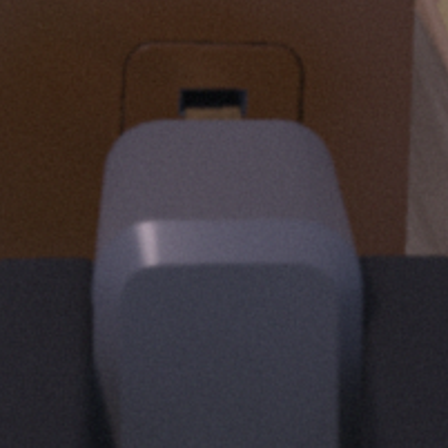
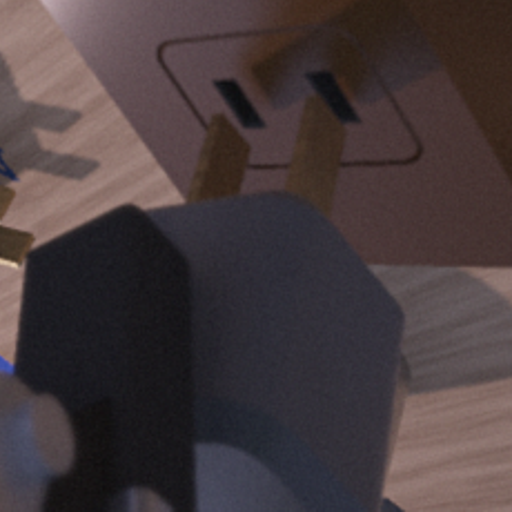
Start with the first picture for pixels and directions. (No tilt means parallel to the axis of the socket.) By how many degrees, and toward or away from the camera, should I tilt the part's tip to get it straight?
4 degrees, away from the camera.
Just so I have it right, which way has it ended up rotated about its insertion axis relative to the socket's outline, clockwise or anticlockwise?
Anticlockwise
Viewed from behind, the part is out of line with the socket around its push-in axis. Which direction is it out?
Counterclockwise
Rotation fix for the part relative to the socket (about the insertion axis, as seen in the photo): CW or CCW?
CW
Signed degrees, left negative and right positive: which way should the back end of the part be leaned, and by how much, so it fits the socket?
+5°
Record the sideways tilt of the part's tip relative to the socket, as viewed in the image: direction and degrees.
Right, 5°
